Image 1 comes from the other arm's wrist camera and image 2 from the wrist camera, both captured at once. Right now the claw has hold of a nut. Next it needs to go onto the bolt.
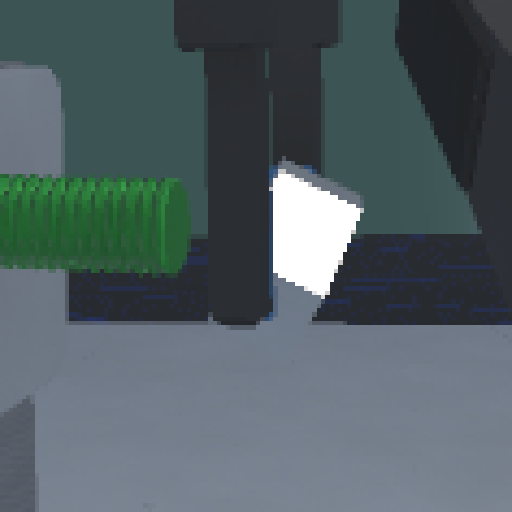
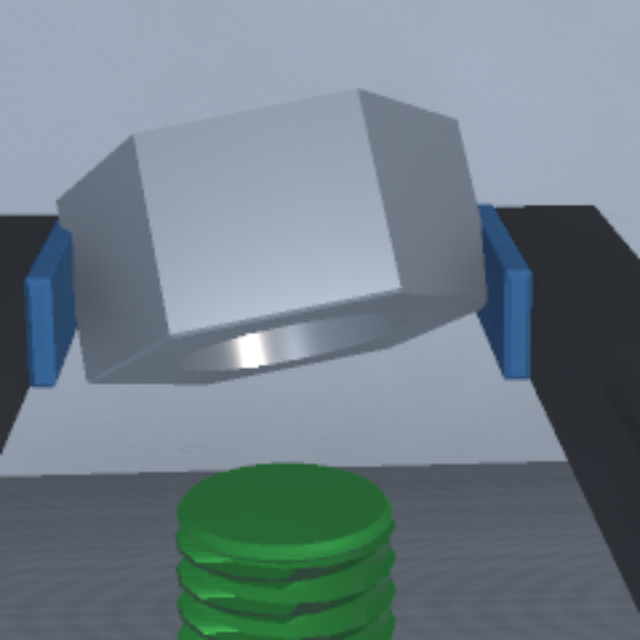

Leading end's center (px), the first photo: (245,237)
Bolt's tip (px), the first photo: (177,226)
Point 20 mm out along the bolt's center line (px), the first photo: (275,229)
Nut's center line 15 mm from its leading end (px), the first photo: (316,271)
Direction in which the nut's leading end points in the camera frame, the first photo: [-0.89, -0.42, 0.17]
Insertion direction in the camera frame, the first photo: [-0.93, 0.02, 0.37]
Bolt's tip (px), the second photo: (284,501)
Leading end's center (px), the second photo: (293,343)
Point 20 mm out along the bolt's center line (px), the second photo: (280,285)
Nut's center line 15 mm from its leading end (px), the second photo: (260,181)
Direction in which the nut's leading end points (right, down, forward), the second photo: [0.19, 0.95, -0.24]
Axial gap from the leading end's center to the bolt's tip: 14.2 mm
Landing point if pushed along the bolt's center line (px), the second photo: (295,494)
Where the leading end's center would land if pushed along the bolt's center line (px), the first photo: (175,234)
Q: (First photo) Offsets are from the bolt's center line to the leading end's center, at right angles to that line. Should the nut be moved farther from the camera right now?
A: Yes
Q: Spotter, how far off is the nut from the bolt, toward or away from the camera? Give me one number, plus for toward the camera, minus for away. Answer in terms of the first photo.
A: +0.8 mm
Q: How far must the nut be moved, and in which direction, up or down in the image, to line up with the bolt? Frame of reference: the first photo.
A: 1.6 mm up
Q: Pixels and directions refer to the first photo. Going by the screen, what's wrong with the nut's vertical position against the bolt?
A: It's low
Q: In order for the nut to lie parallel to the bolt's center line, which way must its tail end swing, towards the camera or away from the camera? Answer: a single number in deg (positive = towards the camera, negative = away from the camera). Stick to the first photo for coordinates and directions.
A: 15
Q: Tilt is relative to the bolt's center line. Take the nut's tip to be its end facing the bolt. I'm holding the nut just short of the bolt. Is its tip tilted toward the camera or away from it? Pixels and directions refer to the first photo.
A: Toward the camera.
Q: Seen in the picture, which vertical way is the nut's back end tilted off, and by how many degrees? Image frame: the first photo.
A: Down, 24°
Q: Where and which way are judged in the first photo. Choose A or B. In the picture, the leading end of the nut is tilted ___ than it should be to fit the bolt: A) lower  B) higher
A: B
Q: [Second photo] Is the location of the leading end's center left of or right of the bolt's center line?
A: Right
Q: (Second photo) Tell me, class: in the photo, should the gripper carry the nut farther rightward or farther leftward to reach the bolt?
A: It should carry it farther leftward.
